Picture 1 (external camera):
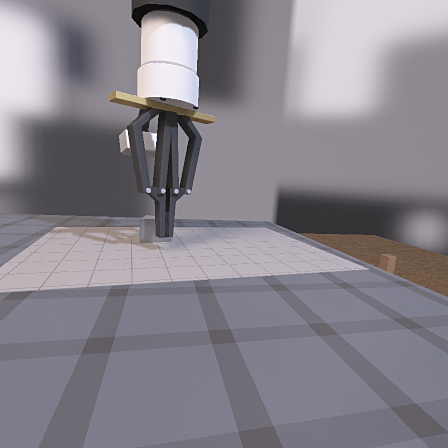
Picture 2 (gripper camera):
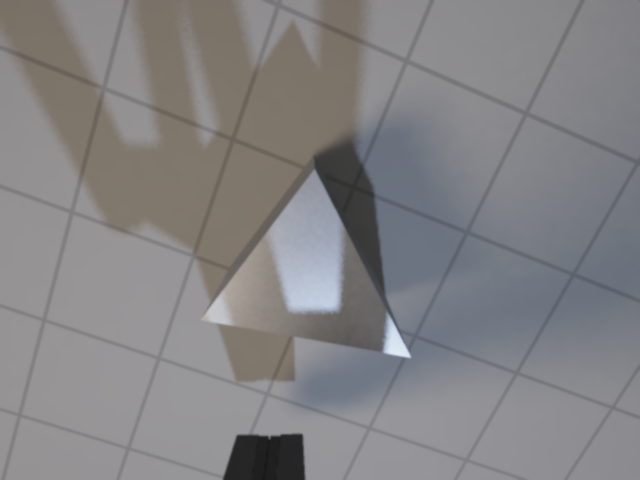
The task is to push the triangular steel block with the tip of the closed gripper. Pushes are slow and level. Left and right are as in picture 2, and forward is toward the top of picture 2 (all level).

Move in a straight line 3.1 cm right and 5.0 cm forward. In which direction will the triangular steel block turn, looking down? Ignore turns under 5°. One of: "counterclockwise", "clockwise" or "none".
counterclockwise
